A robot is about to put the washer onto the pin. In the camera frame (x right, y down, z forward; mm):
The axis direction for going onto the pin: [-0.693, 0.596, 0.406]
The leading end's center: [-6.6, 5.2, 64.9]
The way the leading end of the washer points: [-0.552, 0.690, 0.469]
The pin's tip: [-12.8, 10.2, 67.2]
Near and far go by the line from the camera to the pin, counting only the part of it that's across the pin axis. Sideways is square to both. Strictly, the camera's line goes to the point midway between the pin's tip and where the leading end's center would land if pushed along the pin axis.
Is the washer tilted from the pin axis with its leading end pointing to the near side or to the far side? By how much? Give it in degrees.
4° to the far side

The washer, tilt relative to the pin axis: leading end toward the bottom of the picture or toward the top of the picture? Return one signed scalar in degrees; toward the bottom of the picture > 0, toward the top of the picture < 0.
9

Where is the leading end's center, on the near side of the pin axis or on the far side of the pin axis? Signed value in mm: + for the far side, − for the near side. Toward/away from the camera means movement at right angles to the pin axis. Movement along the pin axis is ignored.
1.1
